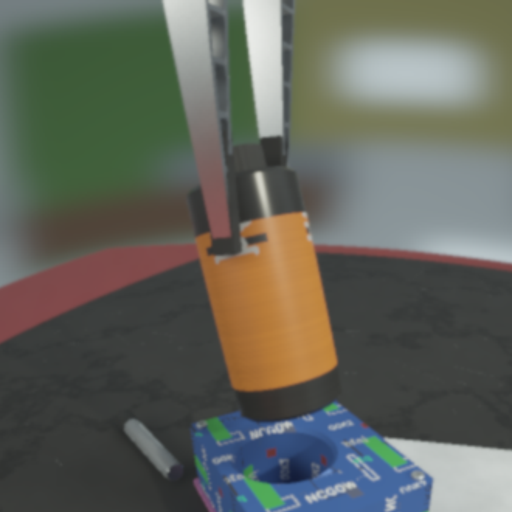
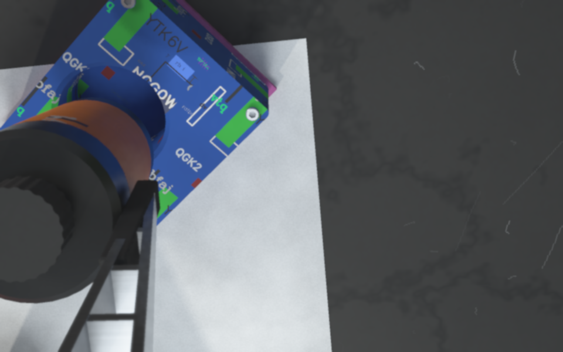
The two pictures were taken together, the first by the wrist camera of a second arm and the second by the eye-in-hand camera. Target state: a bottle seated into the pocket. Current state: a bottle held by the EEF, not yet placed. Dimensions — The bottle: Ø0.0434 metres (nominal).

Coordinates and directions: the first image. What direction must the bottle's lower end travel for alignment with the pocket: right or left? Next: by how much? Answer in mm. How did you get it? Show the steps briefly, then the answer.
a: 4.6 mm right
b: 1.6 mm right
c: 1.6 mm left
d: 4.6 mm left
Leading end at (291,404), pocket at (283,452)
Gap along the axis ≈ 24.9 mm
Pushed straight in, it lands at (294,455)
Its miss has a component of 10.4 px right
Scale that way ≈ 2.26 px/mm
Offset = 10.4 / 2.26 = 4.6 mm
=> d
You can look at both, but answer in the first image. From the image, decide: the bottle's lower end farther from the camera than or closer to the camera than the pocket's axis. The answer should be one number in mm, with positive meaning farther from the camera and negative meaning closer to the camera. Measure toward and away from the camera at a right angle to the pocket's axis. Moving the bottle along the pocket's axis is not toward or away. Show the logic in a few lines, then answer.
The first image: leading end at (291,404), pocket at (283,452)
The second image: leading end at (96,154), pocket at (110,119)
Let g be the gap along the axis, d the offset away from the first image's camera, and s the offset to the right in the first image
s ≈ 4.6 mm
In the first image it looks 19.8 mm out along the axis: 0.85 g + 0.53 d - 0.01 s = 19.8
In the second image it looks 14.0 mm out along the axis: 0.4 g - 0.78 d + 0.48 s = 14.0
Solving: g = 24.8 mm, d = -2.4 mm
=> -2.4
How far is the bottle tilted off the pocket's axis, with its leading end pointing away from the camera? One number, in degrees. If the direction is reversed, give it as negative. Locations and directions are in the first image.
-9
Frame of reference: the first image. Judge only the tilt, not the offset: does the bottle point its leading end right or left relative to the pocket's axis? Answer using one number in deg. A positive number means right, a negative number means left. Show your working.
Leading end at (291,404)
50 mm back along its center line: (264,286)
If it were straight, that would be at (286,286)
The difference has a component of 22.0 px left
At about 2.61 px/mm, that's 22.0 / 2.61 = 8.4 mm
Its tail end leans asin(8.4 / 50) = 10° that way, so its leading end points right
=> 10
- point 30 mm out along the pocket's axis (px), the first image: (279,391)
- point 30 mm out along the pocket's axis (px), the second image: (92,146)
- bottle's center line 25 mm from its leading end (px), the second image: (83,166)
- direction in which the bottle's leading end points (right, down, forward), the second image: [-0.11, -0.20, 0.97]
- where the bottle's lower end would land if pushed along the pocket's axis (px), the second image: (110,131)
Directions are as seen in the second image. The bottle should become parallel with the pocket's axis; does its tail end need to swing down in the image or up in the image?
down
